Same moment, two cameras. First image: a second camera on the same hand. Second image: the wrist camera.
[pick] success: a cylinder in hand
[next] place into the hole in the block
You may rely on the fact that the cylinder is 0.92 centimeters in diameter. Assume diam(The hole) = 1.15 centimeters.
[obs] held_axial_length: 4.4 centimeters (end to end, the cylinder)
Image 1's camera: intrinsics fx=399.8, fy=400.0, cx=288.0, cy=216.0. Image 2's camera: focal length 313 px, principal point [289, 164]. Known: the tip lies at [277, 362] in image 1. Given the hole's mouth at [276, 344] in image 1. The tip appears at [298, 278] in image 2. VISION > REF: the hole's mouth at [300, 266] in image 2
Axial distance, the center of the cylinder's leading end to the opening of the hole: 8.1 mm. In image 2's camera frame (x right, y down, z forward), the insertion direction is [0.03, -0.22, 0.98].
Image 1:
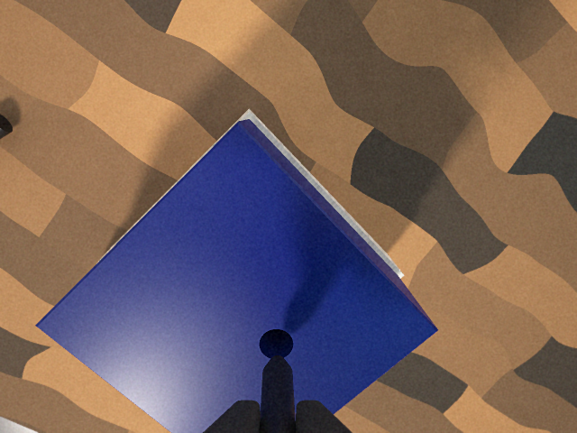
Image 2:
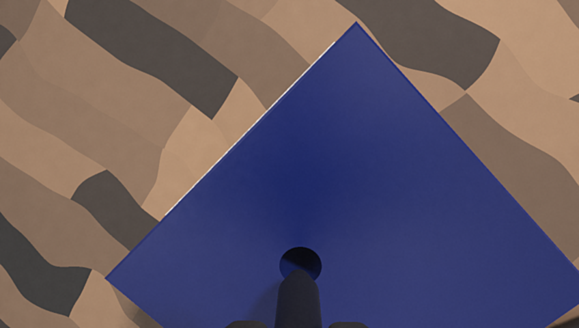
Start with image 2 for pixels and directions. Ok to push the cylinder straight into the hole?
No. Shift the cylinder 1.4 mm farther from the camera. Then guide it straight in.
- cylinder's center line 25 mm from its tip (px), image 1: [277, 420]
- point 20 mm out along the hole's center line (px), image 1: [276, 383]
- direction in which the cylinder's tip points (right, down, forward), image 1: [-0.03, -0.25, 0.97]
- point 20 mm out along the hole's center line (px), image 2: [300, 317]
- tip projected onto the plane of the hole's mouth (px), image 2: [298, 261]
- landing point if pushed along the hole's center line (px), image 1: [277, 348]
